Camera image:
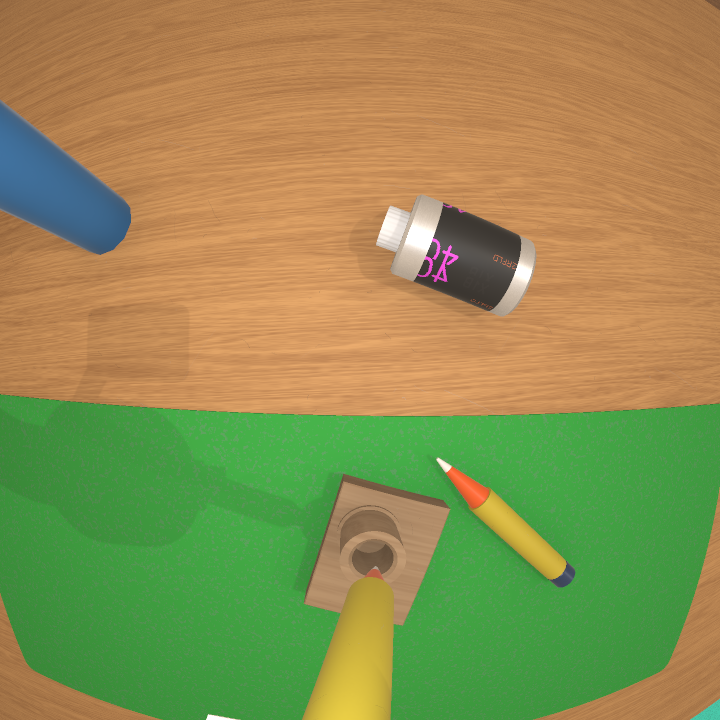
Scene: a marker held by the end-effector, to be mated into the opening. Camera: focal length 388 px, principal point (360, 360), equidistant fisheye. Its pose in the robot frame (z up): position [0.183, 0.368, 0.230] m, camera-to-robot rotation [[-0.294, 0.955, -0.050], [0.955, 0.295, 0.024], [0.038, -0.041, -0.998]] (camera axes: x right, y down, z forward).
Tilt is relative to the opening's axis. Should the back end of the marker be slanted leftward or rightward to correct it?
It should be slanted rightward.

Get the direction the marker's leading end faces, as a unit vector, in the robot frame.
[0.13, 0.17, -0.98]

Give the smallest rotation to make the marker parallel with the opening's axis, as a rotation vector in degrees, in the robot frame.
[-10, 7, 0]

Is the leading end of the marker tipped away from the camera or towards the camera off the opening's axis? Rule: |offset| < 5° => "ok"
Away

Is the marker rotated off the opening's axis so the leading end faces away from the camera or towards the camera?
Away
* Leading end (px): (375, 567)
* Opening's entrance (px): (373, 560)
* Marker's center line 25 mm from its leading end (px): (372, 586)
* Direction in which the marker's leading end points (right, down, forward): [0.09, 0.21, 0.97]
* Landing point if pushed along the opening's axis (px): (374, 563)
